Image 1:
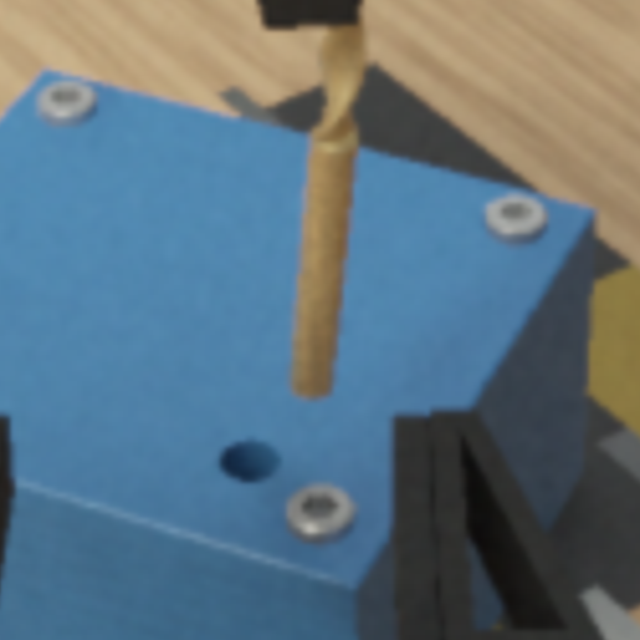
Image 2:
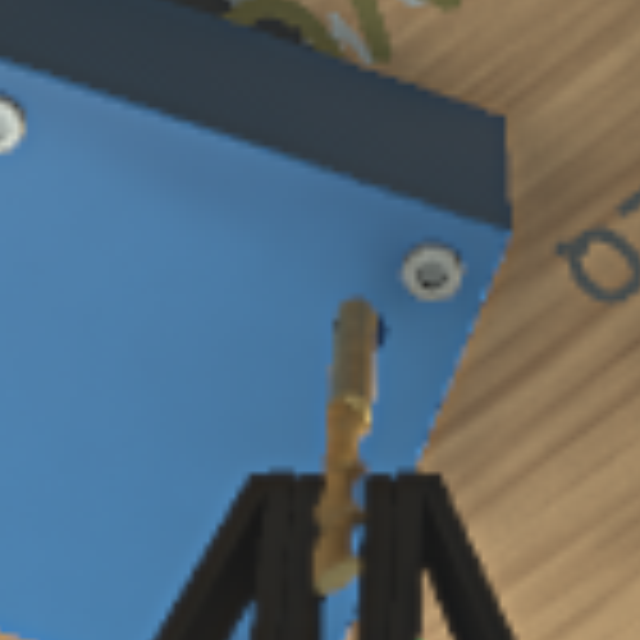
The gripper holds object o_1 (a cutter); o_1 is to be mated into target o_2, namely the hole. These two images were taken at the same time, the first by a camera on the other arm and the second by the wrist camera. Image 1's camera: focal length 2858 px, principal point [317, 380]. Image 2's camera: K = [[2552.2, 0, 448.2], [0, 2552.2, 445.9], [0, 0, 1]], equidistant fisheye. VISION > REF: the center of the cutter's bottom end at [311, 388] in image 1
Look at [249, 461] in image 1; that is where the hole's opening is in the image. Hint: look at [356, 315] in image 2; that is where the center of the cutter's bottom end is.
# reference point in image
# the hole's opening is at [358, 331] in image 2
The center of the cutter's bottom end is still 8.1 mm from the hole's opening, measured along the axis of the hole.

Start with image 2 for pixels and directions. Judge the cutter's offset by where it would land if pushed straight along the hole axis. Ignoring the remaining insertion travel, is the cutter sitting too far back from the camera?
No.
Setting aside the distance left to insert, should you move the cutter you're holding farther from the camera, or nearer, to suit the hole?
Farther
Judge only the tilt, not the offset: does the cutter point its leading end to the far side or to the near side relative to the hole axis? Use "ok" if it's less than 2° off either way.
Far side
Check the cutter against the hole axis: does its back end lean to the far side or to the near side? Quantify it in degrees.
Near side, 5.3°
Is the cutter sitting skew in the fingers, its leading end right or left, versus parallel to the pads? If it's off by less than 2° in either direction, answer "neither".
neither
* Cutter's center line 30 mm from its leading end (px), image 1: [340, 75]
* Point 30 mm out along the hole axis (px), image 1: [234, 158]
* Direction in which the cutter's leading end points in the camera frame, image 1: [-0.07, 0.74, 0.67]
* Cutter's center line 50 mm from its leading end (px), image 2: [340, 546]
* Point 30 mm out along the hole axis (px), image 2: [346, 485]
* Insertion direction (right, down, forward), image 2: [0.00, -0.44, 0.90]
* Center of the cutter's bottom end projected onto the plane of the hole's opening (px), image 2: [359, 279]
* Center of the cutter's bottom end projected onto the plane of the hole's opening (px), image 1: [313, 464]
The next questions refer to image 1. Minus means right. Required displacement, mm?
5.0 mm
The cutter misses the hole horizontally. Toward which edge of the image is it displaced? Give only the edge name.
right
